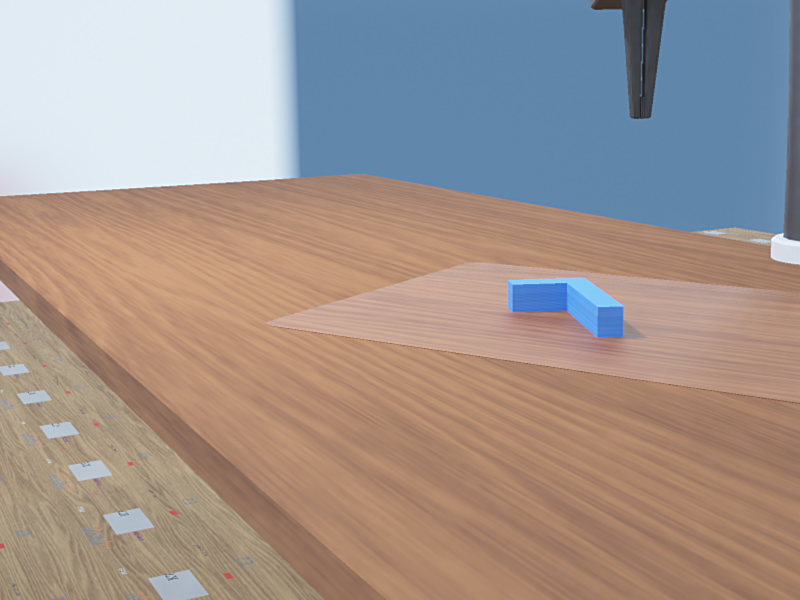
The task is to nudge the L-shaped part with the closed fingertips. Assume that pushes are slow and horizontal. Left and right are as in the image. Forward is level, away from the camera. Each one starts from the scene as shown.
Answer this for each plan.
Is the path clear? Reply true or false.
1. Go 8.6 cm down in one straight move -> true
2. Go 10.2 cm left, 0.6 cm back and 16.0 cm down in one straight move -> false
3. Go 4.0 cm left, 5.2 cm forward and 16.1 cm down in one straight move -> false
